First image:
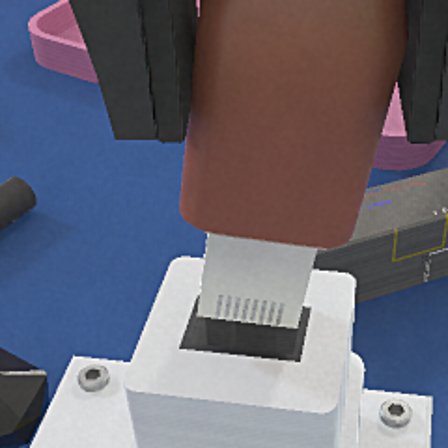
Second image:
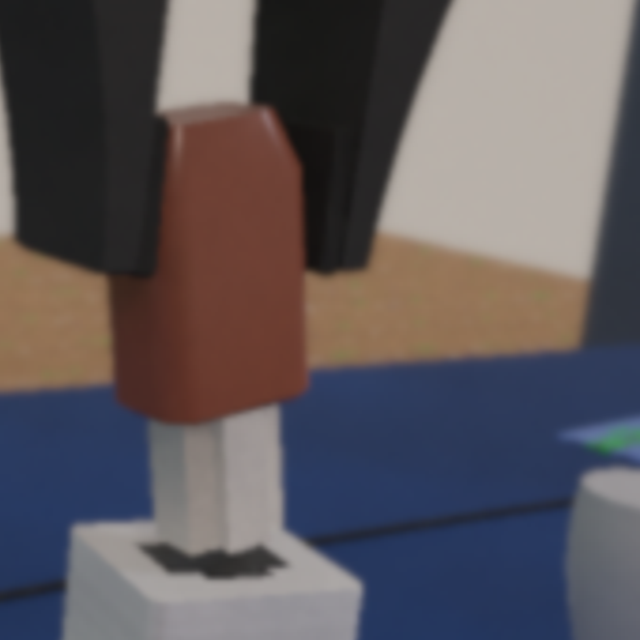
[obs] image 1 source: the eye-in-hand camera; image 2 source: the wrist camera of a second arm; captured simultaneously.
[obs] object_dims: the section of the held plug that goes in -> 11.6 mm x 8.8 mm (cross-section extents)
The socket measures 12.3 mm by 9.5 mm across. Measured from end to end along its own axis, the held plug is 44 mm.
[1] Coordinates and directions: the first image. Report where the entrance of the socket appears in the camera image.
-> [246, 327]

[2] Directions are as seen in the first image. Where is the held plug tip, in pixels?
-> [248, 303]

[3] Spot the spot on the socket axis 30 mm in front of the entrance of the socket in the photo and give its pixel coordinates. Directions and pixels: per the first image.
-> [235, 103]

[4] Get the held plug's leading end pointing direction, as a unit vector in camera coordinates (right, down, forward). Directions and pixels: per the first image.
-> [-0.18, 0.71, 0.68]

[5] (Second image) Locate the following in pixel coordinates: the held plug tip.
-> [219, 533]

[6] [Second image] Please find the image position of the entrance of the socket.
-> [213, 555]

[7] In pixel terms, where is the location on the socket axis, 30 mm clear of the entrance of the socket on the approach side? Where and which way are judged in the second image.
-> [242, 276]

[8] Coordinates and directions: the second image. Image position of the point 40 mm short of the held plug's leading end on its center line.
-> [198, 152]

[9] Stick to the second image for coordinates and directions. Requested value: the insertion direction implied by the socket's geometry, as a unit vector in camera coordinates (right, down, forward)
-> [-0.09, 0.97, 0.24]

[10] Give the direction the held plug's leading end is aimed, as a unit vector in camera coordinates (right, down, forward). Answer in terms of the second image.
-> [0.06, 0.95, 0.32]

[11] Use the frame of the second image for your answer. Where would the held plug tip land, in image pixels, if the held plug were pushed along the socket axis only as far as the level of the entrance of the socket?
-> [216, 559]

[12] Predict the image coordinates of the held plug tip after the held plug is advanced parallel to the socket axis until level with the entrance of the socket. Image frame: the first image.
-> [249, 321]

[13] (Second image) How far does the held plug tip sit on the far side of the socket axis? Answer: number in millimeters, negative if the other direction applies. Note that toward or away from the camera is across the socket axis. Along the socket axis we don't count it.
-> -1

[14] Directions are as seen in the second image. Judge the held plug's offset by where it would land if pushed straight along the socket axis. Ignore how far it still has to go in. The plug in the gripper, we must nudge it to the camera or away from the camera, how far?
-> Away from the camera, 1 mm.

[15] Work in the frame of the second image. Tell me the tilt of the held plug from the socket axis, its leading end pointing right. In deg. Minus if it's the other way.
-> 9

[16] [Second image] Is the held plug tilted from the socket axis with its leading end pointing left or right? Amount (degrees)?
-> Right, 9 degrees

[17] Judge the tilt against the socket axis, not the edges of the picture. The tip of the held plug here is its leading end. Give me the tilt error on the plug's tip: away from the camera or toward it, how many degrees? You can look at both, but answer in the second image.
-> Away from the camera, 5°

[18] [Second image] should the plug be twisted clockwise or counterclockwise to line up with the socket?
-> clockwise

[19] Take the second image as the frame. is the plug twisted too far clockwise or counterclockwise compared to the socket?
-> counterclockwise
